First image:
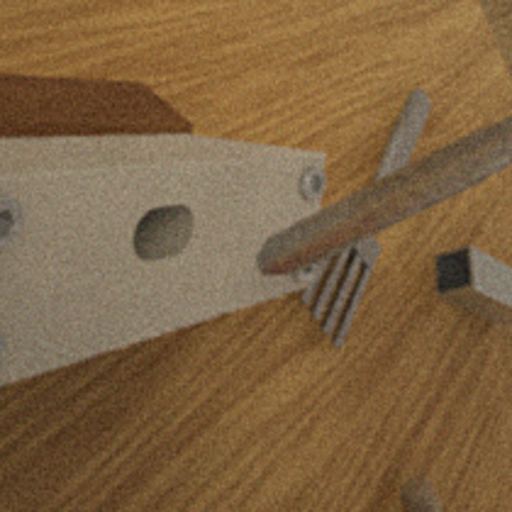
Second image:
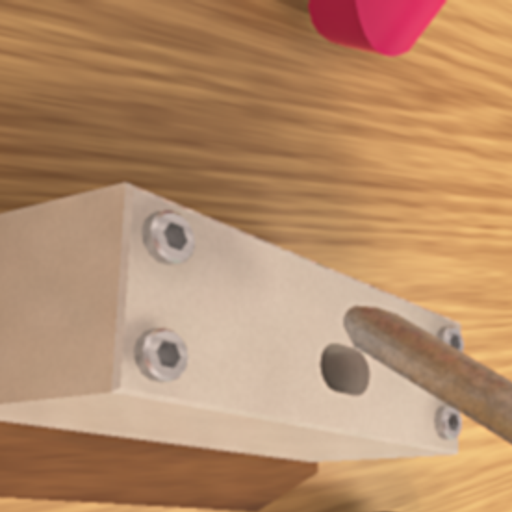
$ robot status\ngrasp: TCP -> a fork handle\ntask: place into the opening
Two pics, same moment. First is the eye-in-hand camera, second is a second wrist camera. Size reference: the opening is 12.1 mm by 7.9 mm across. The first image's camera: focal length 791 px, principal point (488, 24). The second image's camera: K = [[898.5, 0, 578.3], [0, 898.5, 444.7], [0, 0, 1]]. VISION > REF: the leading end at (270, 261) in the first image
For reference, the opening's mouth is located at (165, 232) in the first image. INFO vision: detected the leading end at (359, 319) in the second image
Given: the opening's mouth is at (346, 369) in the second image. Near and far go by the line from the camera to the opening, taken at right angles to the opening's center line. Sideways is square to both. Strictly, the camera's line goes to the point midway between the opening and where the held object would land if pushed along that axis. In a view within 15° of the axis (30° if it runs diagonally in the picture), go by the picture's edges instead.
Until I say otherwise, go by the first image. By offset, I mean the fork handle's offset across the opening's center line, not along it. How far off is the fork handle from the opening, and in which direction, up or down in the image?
1.2 mm down
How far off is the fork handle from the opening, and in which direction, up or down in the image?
1.2 mm down
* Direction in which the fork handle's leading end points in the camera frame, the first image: [-0.82, 0.47, 0.32]
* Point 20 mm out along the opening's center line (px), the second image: (450, 359)
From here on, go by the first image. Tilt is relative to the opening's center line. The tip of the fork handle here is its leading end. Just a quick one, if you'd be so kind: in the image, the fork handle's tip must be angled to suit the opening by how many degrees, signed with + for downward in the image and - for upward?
-29°
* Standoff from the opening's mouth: 11.5 mm
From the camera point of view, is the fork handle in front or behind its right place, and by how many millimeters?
Behind, 11.8 mm
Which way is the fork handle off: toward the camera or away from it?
Away from the camera, 11.8 mm.
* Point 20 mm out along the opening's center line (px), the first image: (271, 253)
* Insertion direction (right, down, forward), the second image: [-0.90, 0.05, 0.43]
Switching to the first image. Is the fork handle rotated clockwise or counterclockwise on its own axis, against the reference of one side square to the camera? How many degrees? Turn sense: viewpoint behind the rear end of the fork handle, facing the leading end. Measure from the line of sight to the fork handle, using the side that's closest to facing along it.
Clockwise, 7 degrees
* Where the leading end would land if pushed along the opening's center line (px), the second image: (298, 328)
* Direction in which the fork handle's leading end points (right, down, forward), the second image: [-0.78, -0.47, 0.41]
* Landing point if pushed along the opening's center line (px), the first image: (213, 250)
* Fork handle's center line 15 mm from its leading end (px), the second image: (433, 364)
